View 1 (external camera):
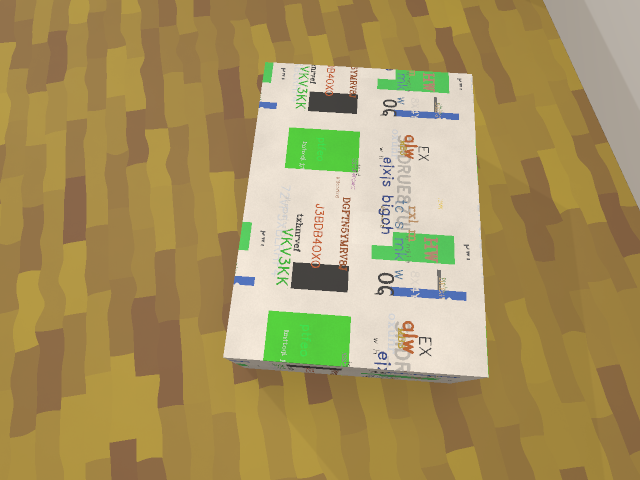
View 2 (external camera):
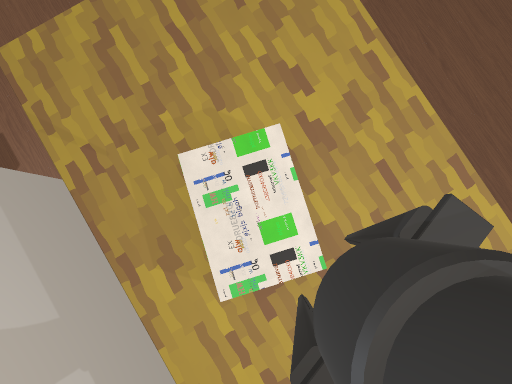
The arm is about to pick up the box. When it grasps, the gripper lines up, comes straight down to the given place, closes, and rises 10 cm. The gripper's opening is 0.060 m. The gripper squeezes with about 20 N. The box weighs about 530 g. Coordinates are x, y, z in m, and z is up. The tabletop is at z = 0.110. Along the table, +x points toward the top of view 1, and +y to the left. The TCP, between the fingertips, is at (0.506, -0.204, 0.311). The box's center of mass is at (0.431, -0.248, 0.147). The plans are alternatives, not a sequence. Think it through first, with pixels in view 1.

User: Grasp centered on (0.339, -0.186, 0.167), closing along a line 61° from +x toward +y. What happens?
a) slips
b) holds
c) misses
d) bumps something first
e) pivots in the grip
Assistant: Open fingertips: (214, 331) and (302, 383)
Their height above the table: 0.057 m
Way in: clear.
The fingers overlap it by 0.018 m from their tips.
They meet a corner or a slope.
That's too steep for friction to hold.
Answer: a

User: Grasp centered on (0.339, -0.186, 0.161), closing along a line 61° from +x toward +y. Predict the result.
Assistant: Open fingertips: (216, 332) and (302, 383)
Their height above the table: 0.051 m
Way in: clear.
The fingers overlap it by 0.024 m from their tips.
They meet a corner or a slope.
That's too steep for friction to hold.
Answer: It slips out as the fingers close.
